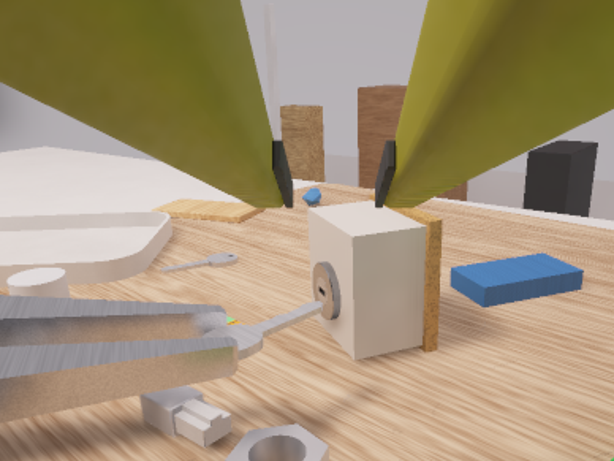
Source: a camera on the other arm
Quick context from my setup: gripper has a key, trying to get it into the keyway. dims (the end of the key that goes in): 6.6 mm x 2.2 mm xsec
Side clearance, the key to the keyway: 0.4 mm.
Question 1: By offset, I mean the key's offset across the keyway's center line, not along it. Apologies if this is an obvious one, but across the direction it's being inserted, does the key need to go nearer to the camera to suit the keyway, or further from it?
further

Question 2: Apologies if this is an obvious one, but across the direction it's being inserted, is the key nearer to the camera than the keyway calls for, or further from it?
nearer

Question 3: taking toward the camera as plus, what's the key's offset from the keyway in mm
+42.9 mm

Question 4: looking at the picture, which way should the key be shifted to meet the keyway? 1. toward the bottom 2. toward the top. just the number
2

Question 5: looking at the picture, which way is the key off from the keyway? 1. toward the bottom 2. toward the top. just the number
1

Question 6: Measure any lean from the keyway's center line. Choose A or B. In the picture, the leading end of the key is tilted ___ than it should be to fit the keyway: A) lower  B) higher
B

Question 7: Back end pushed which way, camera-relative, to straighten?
Away from the camera.

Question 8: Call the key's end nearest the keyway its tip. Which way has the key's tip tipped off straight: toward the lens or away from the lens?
Away from the lens, by 19°.
